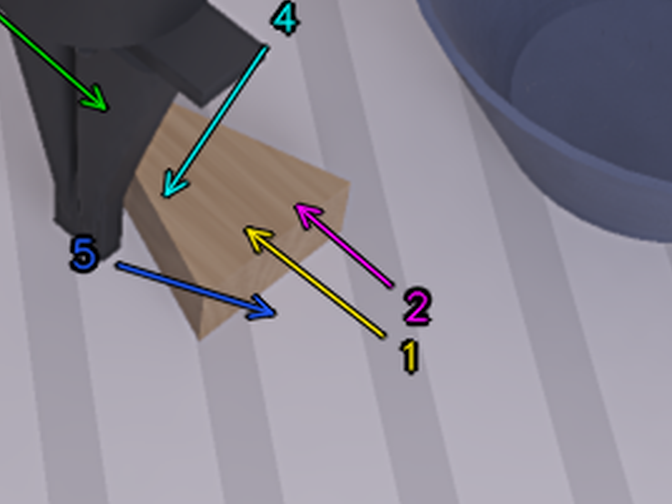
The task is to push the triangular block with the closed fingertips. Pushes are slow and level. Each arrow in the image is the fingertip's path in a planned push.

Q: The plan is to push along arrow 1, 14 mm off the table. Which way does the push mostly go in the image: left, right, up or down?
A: left

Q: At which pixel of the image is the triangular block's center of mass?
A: [203, 199]

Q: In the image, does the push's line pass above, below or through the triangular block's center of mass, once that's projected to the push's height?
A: Through it

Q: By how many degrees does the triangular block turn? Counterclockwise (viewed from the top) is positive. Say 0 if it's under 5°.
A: 0
